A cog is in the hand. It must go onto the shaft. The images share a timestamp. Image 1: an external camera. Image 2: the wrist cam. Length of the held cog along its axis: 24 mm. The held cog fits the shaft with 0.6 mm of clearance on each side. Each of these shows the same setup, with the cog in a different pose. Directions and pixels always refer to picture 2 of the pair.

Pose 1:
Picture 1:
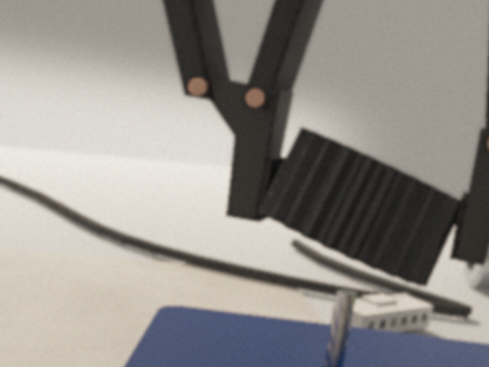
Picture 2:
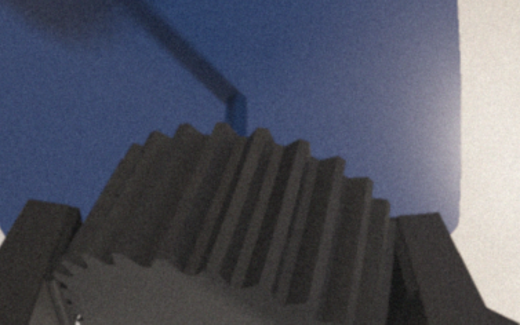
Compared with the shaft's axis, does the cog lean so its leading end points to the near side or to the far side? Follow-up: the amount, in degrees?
Near side, 8.4°

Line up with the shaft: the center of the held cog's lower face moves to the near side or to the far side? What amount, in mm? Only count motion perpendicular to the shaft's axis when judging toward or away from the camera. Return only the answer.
Far side, 0.9 mm
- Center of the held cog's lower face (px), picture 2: (250, 222)

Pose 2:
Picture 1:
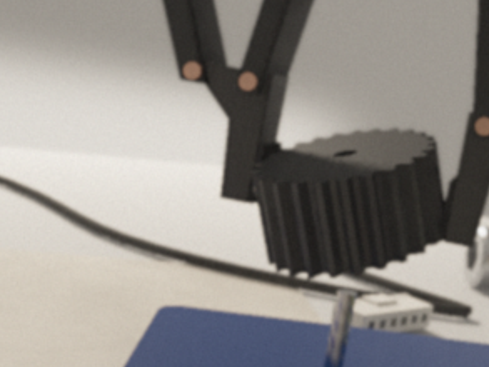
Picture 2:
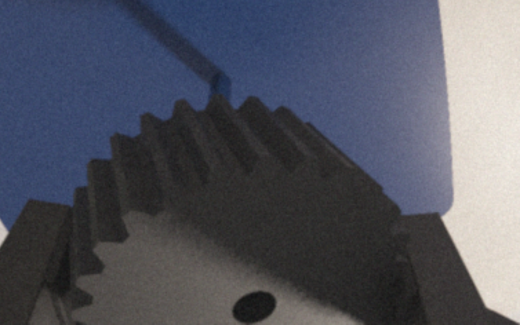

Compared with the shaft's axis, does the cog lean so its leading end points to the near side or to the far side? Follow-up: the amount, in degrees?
Far side, 15.6°

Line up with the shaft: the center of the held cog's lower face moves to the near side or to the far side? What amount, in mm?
Near side, 3.2 mm
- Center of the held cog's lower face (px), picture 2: (212, 222)

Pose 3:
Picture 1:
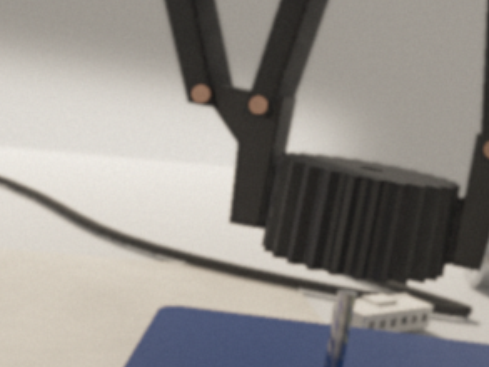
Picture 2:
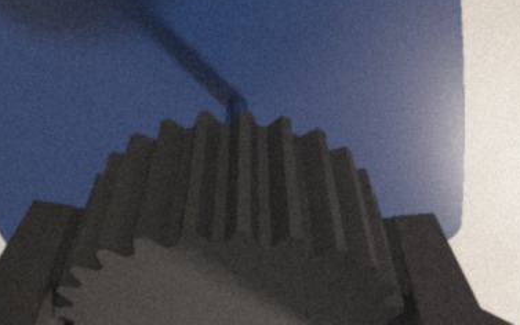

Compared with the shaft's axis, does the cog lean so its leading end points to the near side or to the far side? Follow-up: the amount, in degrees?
0.0°

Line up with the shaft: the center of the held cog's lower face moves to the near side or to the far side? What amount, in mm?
0.0 mm
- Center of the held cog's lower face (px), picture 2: (233, 221)

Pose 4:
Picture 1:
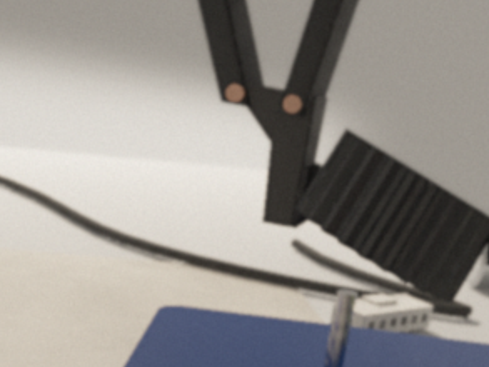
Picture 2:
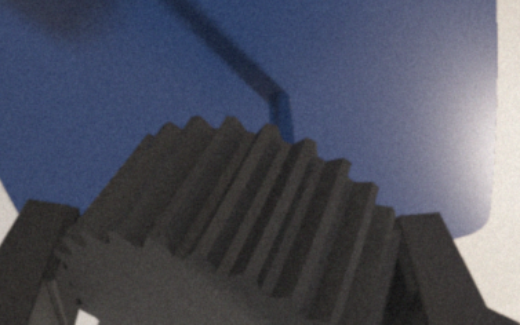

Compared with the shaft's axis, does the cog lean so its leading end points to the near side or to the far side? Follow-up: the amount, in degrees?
Near side, 4.4°

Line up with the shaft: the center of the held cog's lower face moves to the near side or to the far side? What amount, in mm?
Far side, 0.7 mm
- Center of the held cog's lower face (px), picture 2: (258, 223)

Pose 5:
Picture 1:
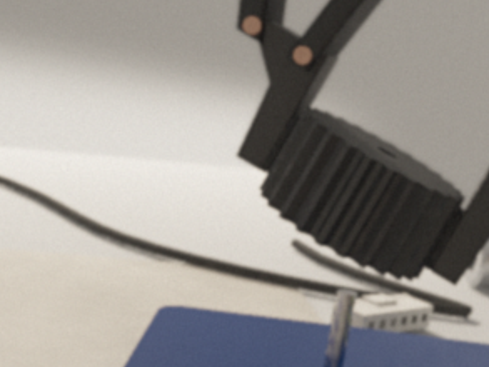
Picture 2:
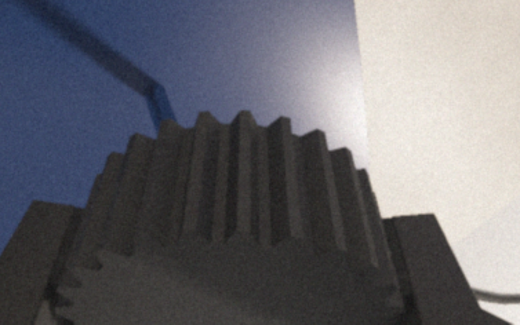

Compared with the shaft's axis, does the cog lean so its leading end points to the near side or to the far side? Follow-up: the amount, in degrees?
Far side, 6.4°
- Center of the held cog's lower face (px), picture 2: (233, 221)

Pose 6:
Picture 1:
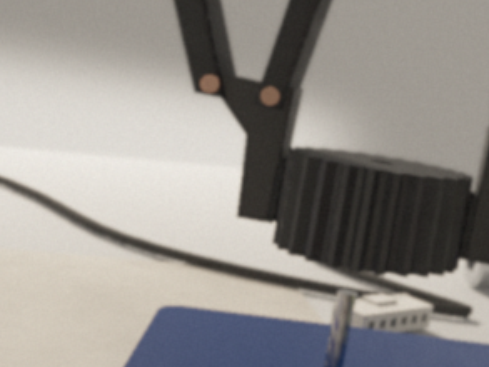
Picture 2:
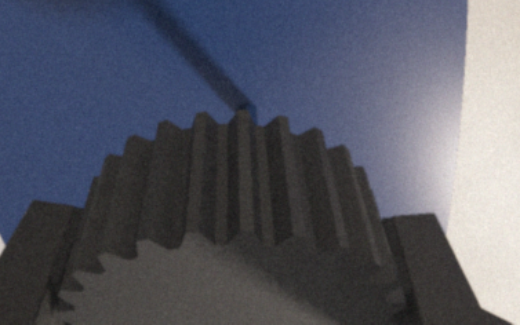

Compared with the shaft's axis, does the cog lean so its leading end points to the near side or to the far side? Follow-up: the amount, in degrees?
Near side, 0.1°

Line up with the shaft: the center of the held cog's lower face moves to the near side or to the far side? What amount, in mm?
Far side, 3.8 mm
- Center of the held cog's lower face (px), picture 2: (230, 221)
